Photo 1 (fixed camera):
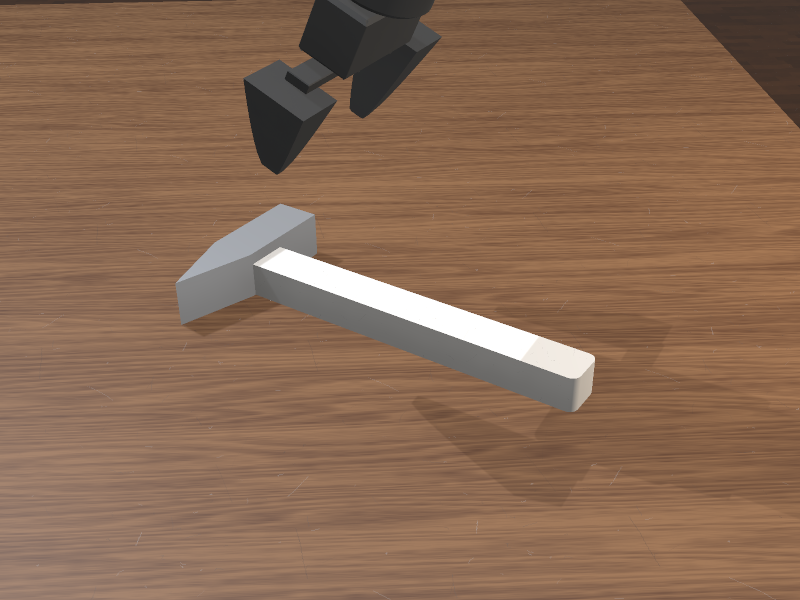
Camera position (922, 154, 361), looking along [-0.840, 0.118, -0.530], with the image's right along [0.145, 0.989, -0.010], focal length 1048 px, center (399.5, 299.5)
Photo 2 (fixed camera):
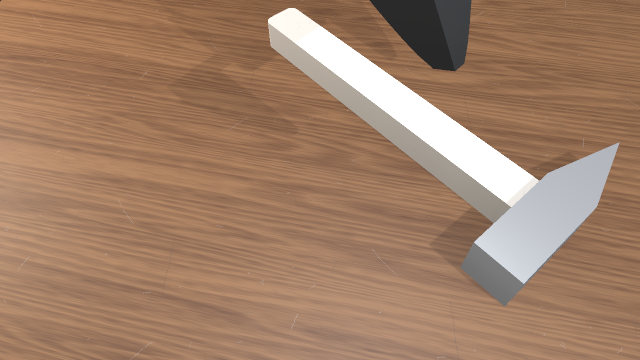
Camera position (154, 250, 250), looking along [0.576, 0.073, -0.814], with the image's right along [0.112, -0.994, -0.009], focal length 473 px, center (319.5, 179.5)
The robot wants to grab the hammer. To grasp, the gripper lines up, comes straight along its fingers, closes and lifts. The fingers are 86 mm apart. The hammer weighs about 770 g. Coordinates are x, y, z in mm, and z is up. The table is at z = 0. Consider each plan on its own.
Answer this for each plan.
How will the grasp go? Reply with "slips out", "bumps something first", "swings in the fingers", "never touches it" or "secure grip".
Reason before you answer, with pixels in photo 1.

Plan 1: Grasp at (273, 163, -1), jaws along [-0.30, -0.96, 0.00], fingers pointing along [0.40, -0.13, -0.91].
Open fingertips: (225, 250) and (344, 258)
Their height above the table: -1 mm
Way in: a finger hits the table at (352, 253).
Answer: bumps something first

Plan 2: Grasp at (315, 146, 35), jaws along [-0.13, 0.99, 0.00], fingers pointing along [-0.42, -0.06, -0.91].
Open fingertips: (191, 248) and (322, 229)
Their height above the table: 35 mm
Way in: clear.
Between the pads: nothing. They close 2 mm short of it.
Answer: never touches it
